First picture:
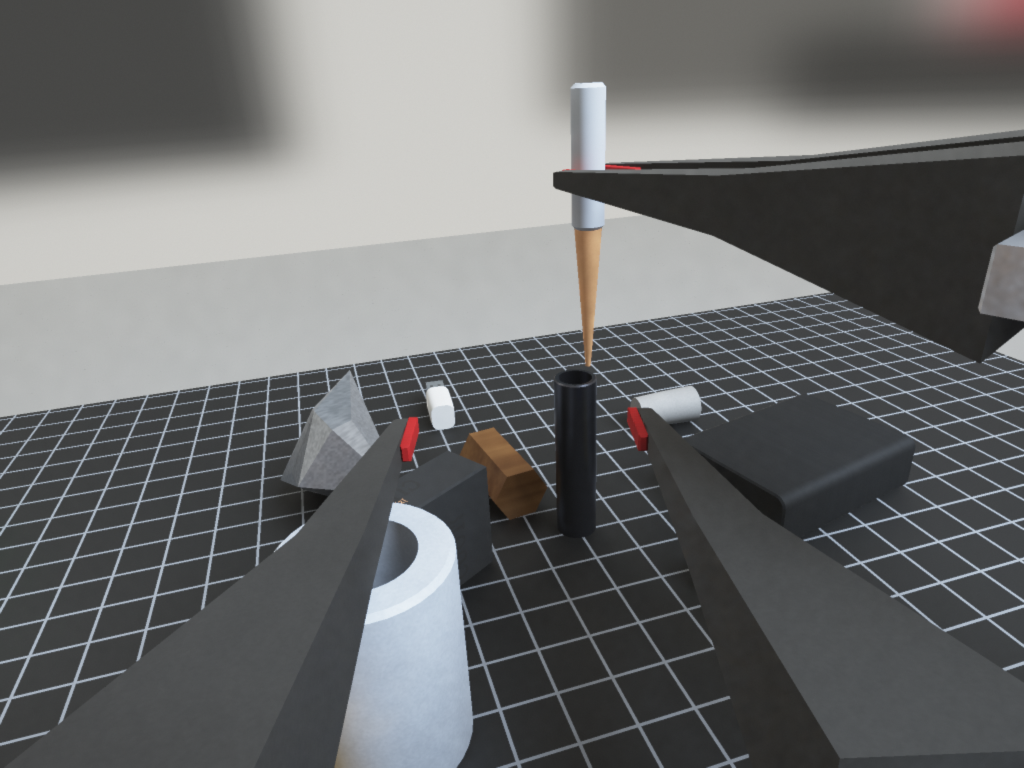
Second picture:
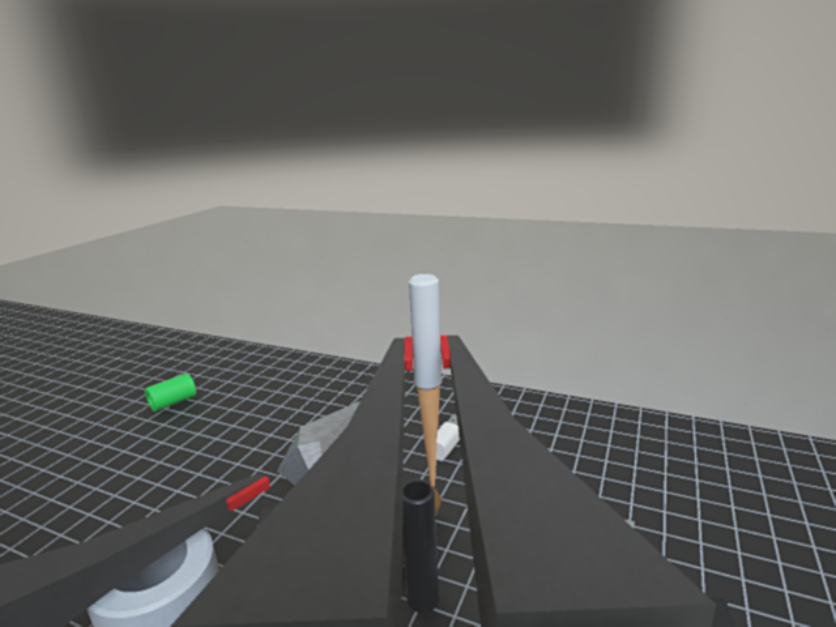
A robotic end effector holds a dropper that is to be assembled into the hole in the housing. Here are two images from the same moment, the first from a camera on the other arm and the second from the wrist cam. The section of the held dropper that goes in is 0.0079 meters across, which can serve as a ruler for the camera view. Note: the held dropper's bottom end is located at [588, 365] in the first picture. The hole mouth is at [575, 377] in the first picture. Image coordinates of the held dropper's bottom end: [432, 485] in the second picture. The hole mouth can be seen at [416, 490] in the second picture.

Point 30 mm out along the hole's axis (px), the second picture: [412, 421]
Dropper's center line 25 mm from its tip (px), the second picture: [430, 427]
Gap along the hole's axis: 2 mm
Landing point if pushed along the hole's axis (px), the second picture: [433, 489]
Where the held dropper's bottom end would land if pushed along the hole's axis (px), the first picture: [588, 371]
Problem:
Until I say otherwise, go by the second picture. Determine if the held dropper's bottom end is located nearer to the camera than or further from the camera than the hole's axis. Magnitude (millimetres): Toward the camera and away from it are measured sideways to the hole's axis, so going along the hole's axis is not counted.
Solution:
0 mm
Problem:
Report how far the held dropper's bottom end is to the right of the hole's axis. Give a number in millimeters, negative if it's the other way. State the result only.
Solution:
6
